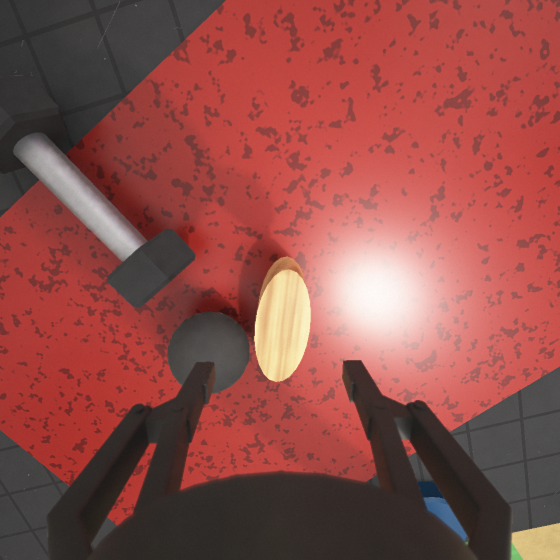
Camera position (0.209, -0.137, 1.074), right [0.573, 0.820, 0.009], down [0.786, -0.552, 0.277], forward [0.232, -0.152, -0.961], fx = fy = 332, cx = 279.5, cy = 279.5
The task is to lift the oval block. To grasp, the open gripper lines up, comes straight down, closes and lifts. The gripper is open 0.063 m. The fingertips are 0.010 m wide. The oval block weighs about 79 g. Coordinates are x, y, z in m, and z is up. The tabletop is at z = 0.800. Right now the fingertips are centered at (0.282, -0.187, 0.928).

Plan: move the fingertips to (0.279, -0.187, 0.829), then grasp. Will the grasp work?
Yes

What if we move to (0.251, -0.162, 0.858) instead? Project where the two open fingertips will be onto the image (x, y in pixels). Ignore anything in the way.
(234, 261) and (329, 260)

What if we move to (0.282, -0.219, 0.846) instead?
(201, 332) and (285, 331)

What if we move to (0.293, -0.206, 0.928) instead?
(199, 405) and (322, 404)

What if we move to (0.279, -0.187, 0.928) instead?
(211, 366) and (339, 364)

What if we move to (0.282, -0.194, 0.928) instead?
(204, 378) and (330, 376)

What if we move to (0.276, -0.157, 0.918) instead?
(259, 320) and (383, 319)

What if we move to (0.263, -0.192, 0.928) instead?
(184, 348) and (313, 346)

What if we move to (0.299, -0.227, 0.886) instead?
(195, 386) and (292, 385)
